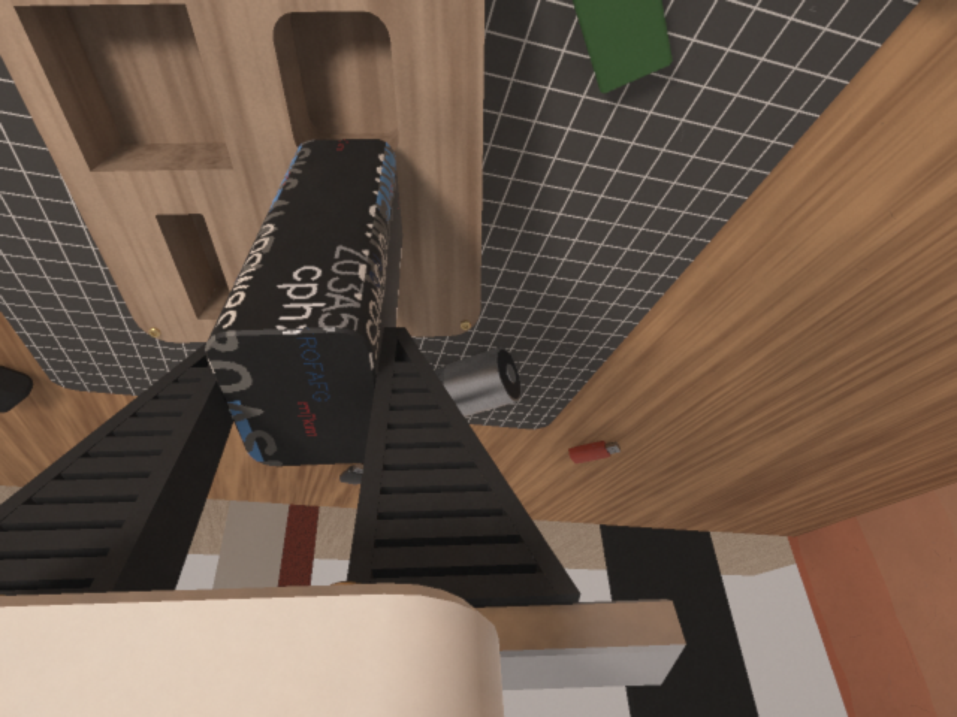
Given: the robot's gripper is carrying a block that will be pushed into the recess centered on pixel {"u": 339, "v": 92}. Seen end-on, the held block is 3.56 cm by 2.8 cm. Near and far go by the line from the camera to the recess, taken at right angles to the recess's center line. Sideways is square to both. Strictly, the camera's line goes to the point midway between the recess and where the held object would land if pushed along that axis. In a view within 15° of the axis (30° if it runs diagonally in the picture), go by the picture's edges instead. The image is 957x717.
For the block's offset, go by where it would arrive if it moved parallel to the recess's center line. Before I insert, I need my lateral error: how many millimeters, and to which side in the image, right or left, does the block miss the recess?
13.0 mm, right

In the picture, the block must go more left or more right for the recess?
More left

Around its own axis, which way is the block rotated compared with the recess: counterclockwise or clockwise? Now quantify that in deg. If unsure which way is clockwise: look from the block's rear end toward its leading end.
0°

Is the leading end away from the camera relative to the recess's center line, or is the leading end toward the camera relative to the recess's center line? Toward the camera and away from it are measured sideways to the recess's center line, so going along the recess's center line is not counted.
Away

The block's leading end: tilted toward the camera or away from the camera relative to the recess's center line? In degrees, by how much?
0°

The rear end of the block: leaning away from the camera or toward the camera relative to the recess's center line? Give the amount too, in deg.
0°

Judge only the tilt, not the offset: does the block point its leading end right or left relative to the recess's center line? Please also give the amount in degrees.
Left, 1°

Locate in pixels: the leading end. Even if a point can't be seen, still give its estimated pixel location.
[352, 198]

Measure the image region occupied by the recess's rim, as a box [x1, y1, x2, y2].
[267, 10, 400, 161]

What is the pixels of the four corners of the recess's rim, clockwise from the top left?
[267, 12], [387, 10], [400, 159], [298, 161]

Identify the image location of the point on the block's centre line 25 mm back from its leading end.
[342, 241]

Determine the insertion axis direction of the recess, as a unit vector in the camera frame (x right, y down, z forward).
[-0.03, -0.66, 0.75]

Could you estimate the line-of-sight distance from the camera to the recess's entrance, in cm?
17.1 cm

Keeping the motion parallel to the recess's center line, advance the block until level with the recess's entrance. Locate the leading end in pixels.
[354, 190]

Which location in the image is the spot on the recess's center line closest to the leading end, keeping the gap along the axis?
[336, 98]

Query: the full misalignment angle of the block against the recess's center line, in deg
1°
